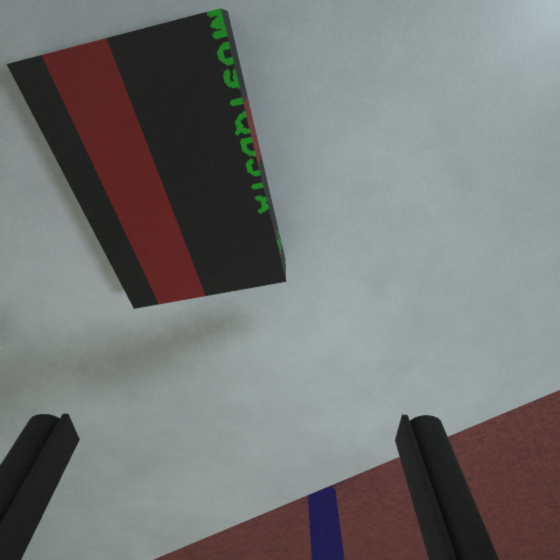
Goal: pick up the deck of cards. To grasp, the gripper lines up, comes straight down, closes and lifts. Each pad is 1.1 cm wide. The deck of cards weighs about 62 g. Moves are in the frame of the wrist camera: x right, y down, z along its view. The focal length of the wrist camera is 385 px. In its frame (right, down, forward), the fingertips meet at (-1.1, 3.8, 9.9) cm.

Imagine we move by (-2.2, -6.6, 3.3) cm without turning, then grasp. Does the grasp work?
Yes
